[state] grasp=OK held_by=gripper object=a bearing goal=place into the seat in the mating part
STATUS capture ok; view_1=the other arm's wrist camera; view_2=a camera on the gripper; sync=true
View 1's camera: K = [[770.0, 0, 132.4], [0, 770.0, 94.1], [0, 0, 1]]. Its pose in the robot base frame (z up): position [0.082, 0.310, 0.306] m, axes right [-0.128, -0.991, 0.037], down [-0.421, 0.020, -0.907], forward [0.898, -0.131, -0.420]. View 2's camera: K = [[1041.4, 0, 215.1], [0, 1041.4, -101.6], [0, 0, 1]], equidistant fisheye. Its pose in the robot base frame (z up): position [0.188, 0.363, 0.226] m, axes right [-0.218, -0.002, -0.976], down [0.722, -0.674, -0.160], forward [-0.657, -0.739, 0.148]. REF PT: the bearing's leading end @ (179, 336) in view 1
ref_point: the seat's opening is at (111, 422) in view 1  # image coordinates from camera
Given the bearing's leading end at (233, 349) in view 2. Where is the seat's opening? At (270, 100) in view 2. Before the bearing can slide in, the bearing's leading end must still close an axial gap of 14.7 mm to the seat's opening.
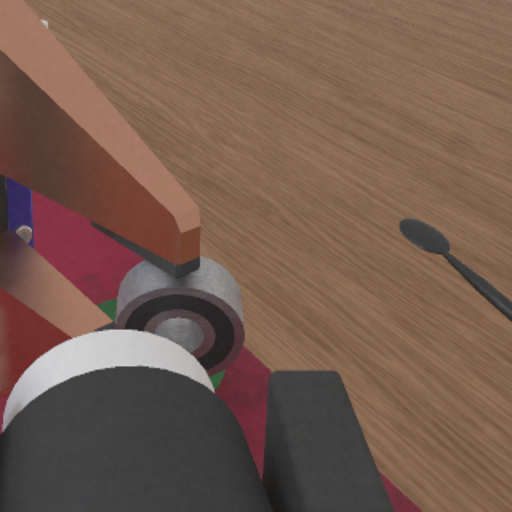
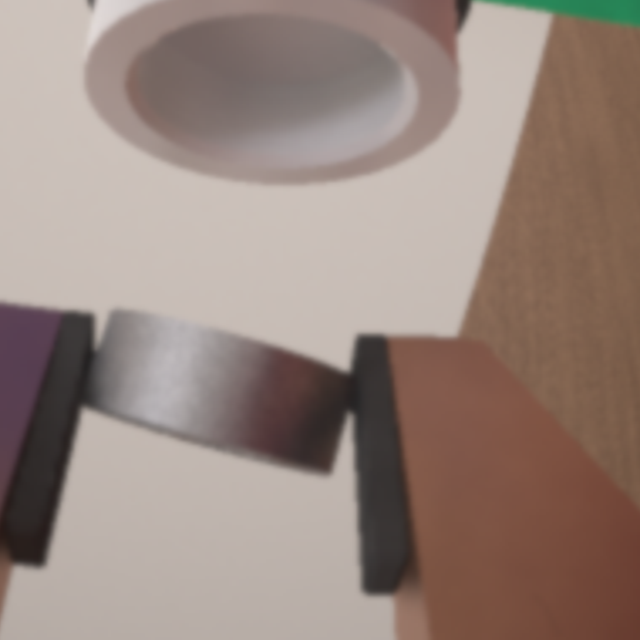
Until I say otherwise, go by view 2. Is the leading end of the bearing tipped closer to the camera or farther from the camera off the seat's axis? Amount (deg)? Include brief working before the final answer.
If it were straight, the bearing would be seen about 72° from end-on
It's seen about 84° from end-on
Its rear end leans 84 - 72 = 12° farther from the camera, so its leading end points closer to the camera
So: 12° closer
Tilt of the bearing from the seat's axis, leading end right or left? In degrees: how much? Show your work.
Leading end at (233, 349)
10 mm back along its center line: (192, 480)
If it were straight, that would be at (221, 483)
The difference has a component of 29.5 px left
At about 14.56 px/mm, that's 29.5 / 14.56 = 2.0 mm
Its rear end leans asin(2.0 / 10) = 12° that way, so its leading end points right
So: 12° right
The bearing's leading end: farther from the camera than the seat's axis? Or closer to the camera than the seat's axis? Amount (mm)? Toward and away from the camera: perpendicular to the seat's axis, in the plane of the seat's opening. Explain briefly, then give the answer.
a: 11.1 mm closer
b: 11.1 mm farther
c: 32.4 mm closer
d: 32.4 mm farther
View 2: leading end at (233, 349), seat at (270, 100)
View 1: leading end at (179, 336), seat at (111, 422)
Let g be the gap along the axis, d the offset away from view 2's camera, and s the offset to the right in view 2
s ≈ -1.3 mm
In view 2 it looks 18.4 mm out along the axis: 0.85 g + 0.52 d + 0.01 s = 18.4
In view 1 it looks 11.2 mm across the axis (right is positive): 0.99 d - 0.13 s = 11.2
Solving: g = 14.8 mm, d = 11.1 mm
So: b
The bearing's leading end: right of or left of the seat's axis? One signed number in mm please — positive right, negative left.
-1.3
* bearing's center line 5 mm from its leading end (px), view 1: (179, 310)
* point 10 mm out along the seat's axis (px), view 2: (261, 230)
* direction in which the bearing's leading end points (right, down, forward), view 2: [0.28, -0.82, 0.50]
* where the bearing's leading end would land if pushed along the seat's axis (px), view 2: (247, 172)
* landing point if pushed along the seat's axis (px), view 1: (201, 406)
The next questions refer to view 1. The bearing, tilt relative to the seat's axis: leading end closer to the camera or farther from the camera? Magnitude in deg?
9° farther
